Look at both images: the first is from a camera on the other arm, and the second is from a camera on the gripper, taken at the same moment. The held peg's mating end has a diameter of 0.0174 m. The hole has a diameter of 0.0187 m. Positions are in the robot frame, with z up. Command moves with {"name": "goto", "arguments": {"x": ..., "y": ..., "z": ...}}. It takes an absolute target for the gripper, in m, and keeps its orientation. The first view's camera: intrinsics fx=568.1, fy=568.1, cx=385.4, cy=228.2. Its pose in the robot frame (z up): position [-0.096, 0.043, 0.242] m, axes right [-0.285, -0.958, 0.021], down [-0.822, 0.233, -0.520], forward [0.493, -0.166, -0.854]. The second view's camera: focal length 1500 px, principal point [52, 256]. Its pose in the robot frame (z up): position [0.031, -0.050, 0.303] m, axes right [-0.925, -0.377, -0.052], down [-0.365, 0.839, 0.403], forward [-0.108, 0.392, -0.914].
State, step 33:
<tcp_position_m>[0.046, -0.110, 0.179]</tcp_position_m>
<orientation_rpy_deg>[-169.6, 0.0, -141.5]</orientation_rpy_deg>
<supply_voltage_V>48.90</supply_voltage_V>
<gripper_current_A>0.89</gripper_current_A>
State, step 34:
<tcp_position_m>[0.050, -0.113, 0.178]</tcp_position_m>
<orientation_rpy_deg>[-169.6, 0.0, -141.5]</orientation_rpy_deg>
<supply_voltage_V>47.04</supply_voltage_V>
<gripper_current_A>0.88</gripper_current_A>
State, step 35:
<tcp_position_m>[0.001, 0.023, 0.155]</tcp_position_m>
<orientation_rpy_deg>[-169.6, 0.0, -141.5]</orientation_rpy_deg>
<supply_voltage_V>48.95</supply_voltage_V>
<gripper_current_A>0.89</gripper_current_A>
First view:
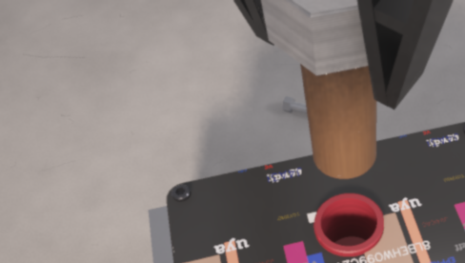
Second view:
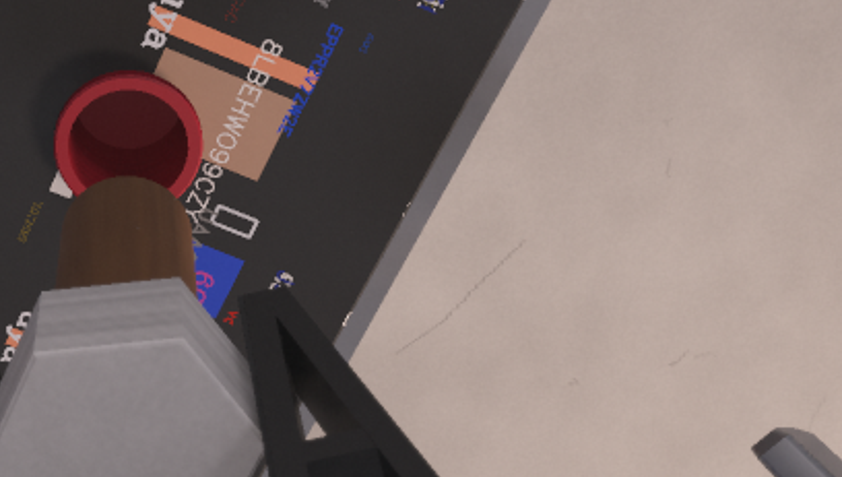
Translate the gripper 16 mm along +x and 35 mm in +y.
{"name": "goto", "arguments": {"x": 0.017, "y": 0.058, "z": 0.155}}

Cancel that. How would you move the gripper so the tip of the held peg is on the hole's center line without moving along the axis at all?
{"name": "goto", "arguments": {"x": 0.001, "y": 0.023, "z": 0.155}}
